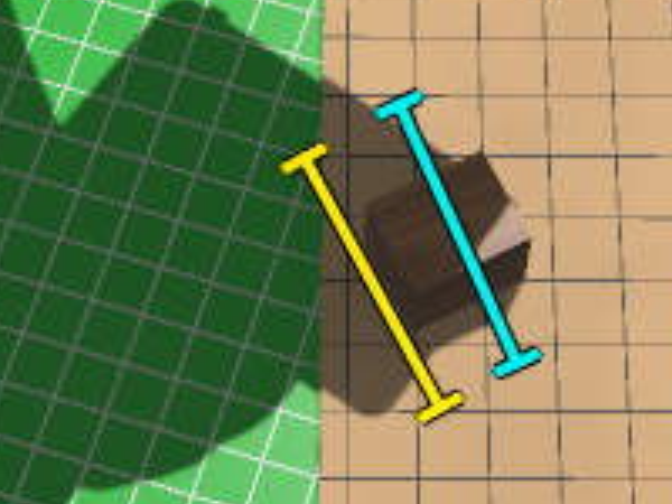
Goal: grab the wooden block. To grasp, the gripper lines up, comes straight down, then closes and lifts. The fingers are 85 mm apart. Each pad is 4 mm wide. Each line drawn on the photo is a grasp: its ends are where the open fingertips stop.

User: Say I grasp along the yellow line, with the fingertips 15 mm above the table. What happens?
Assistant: The fingers miss it, and close on air.
